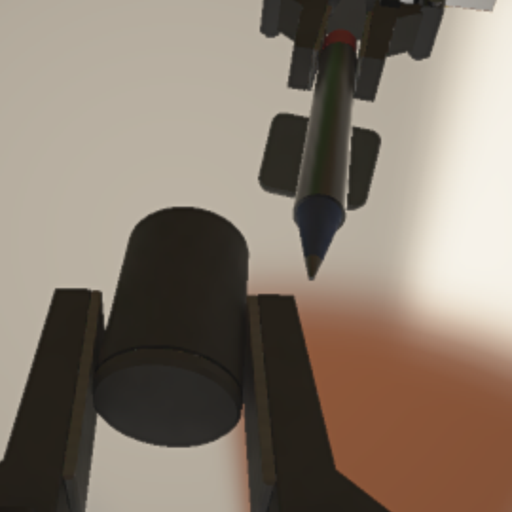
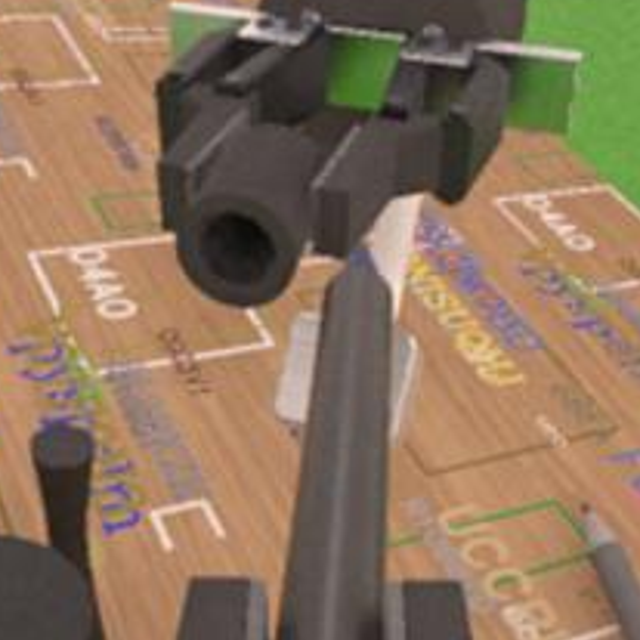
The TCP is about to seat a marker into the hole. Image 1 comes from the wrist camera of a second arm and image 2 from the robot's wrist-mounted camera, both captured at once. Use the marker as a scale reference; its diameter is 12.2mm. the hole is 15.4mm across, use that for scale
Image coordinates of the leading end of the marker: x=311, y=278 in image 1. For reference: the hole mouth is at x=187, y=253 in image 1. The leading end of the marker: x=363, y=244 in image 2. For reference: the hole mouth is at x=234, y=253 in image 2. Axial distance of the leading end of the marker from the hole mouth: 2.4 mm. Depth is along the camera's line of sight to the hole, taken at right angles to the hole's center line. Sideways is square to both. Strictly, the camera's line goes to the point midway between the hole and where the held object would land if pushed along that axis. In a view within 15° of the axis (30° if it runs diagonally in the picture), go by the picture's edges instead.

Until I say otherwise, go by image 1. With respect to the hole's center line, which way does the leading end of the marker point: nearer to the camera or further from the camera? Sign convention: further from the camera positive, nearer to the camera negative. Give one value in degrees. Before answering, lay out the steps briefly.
Leading end at x=311, y=278
50 mm back along its center line: x=326, y=155
If it were straight, that would be at x=303, y=144
The difference has a component of 9.1 px further from the camera
At about 3.18 px/mm, that's 9.1 / 3.18 = 2.9 mm
Its rear end leans asin(2.9 / 50) = 3° that way, so its leading end points nearer to the camera
Final answer: -3
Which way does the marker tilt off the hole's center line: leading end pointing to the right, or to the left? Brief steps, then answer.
Leading end at x=311, y=278
50 mm back along its center line: x=326, y=155
If it were straight, that would be at x=303, y=144
The difference has a component of 23.9 px to the right
At about 3.84 px/mm, that's 23.9 / 3.84 = 6.2 mm
Its rear end leans asin(6.2 / 50) = 7° that way, so its leading end points to the left
Final answer: left
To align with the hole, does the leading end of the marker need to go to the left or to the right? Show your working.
Leading end at x=311, y=278, hole at x=187, y=253
Gap along the axis ≈ 2.4 mm
Pushed straight in, it lands at x=311, y=287
Its miss has a component of 125.1 px to the right
Scale that way ≈ 4.98 px/mm
Offset = 125.1 / 4.98 = 25.1 mm
Final answer: left
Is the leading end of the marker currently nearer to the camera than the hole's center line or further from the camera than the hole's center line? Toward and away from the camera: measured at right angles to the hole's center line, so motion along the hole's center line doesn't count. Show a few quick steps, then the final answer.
Image 1: leading end at x=311, y=278, hole at x=187, y=253
Image 2: leading end at x=363, y=244, hole at x=234, y=253
Let g be the gap along the axis, d the offset away from image 1's camera, and s the offset to the right in image 1
s ≈ 25.1 mm
In image 1 it looks -1.4 mm out along the axis: 0.69 g - 0.72 d + 0.1 s = -1.4
In image 2 it looks 19.7 mm across the axis (right is positive): -0.41 d + 0.91 s = 19.7
Solving: g = 2.3 mm, d = 7.7 mm
Final answer: further
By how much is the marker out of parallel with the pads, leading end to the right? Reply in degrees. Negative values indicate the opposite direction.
3
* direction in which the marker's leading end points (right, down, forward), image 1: [-0.24, 0.61, -0.75]
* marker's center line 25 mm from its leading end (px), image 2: x=357, y=306
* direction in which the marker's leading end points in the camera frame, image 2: [0.04, -0.63, 0.78]
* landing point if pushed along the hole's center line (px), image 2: x=365, y=239
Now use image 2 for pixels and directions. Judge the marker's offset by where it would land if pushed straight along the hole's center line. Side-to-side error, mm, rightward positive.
21.3 mm
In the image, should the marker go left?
Yes
